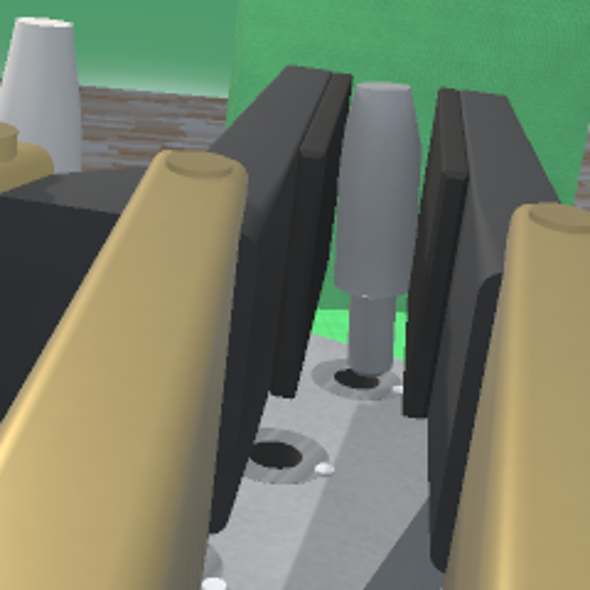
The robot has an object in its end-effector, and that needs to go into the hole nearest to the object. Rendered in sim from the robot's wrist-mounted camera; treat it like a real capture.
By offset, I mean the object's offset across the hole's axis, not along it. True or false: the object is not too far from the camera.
True
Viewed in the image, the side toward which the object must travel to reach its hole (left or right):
Left
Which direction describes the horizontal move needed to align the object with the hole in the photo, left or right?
Left
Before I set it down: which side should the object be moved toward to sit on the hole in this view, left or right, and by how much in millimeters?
Left, 1.3 millimeters
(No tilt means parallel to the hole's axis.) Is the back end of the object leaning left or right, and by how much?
Left, 5°
